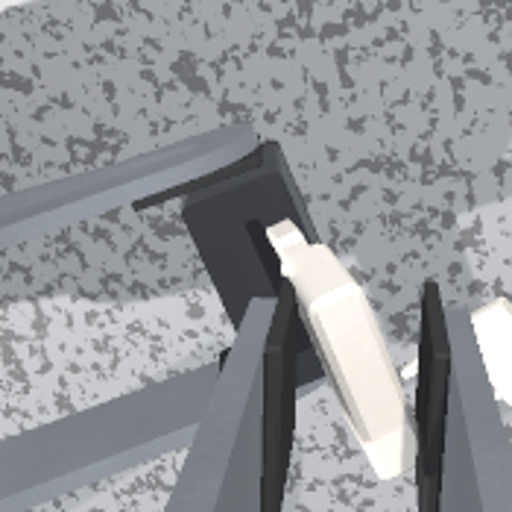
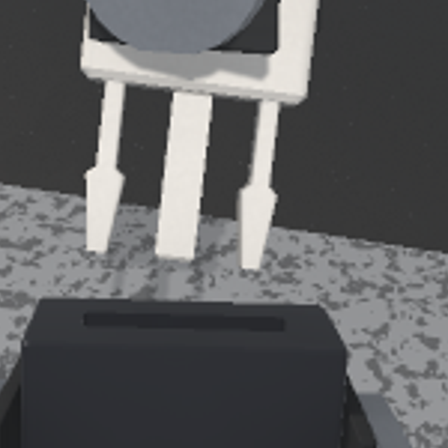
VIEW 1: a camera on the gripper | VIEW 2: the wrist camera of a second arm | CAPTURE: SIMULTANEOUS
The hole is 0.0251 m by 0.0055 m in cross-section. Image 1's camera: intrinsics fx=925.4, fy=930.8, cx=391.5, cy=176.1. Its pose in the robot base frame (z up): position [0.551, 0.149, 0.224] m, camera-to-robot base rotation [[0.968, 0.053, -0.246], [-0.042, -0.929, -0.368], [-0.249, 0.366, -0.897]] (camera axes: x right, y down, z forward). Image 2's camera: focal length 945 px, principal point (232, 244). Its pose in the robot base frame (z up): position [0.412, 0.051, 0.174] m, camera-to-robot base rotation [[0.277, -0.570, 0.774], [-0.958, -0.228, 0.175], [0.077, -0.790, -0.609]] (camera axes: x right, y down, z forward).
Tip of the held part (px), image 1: (302, 281)
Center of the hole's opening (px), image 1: (273, 289)
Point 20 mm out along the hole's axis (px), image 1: (275, 336)
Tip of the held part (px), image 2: (173, 258)
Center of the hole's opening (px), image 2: (185, 321)
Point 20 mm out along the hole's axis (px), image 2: (192, 159)
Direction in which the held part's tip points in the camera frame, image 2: [-0.12, 0.99, 0.07]
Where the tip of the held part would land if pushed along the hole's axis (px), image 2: (171, 307)
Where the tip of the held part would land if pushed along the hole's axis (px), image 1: (300, 267)
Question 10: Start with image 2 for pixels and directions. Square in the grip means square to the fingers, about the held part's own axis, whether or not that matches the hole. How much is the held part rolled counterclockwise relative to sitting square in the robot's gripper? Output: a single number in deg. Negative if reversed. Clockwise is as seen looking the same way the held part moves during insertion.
24
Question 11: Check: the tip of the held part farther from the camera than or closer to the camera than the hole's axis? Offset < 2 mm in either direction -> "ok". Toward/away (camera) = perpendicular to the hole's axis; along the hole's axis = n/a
Farther
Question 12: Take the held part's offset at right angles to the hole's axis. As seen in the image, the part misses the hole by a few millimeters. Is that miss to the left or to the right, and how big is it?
To the left, 2 mm
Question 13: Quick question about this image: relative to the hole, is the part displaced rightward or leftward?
It's displaced leftward.
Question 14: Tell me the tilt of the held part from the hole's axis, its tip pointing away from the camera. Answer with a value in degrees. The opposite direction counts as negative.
-10
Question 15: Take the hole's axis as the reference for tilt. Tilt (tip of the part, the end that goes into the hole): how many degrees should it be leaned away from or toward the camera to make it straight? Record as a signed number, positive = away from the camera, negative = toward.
10°
